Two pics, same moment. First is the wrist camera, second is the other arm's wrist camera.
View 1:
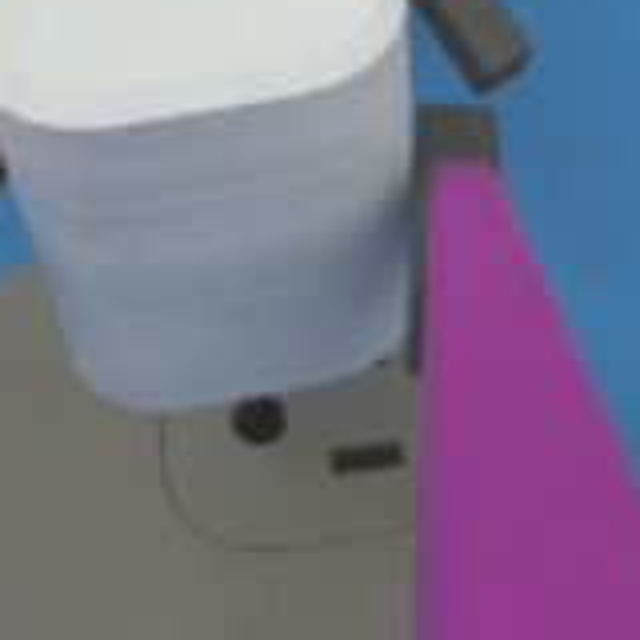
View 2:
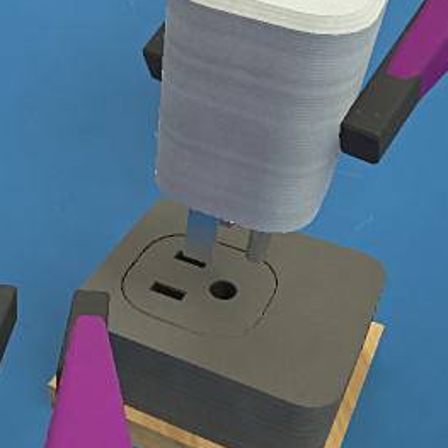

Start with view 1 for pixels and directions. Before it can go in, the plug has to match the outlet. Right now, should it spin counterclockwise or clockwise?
clockwise
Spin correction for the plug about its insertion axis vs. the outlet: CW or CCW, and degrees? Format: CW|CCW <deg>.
CW 3
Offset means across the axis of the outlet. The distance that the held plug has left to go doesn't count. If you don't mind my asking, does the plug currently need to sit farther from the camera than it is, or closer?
farther
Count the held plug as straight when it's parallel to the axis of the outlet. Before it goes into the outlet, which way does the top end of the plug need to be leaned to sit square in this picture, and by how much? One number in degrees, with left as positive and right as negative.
-4°
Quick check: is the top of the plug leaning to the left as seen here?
Yes.
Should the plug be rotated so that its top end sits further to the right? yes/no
yes
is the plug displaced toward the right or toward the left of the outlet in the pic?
toward the left
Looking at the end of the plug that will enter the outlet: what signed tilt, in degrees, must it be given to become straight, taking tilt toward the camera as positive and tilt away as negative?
-3°
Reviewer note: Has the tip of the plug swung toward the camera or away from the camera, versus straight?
The tip has swung 3° toward the camera.
